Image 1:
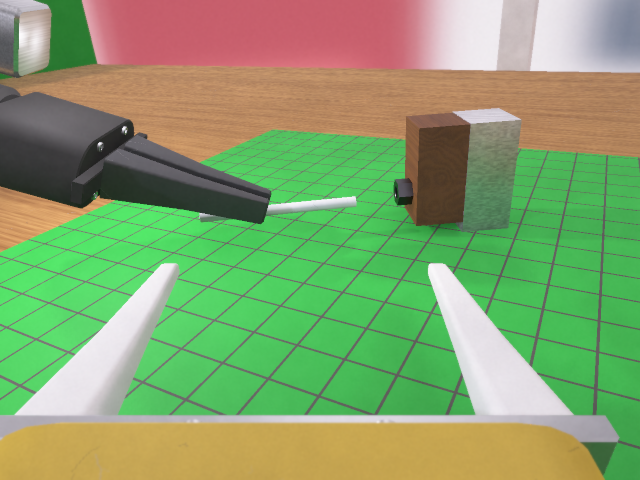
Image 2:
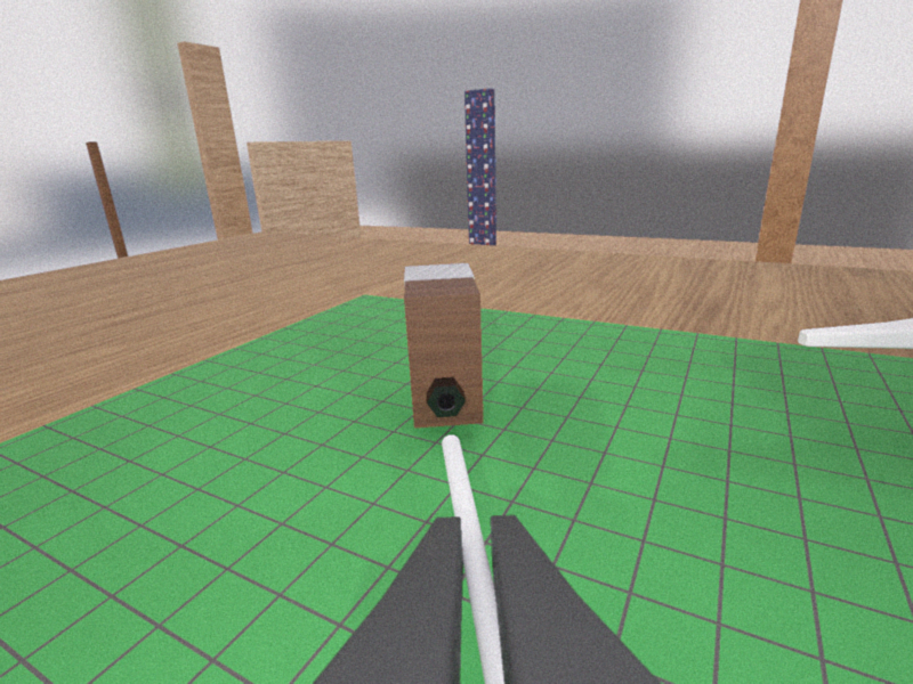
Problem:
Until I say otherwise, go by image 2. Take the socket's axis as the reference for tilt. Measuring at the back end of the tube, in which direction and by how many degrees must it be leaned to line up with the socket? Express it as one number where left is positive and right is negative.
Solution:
+3°

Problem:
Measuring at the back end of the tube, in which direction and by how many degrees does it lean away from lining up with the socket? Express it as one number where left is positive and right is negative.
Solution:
-3°

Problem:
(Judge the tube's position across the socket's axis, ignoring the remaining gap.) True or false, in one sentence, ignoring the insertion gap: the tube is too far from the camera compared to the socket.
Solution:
True, it is too far from the camera.
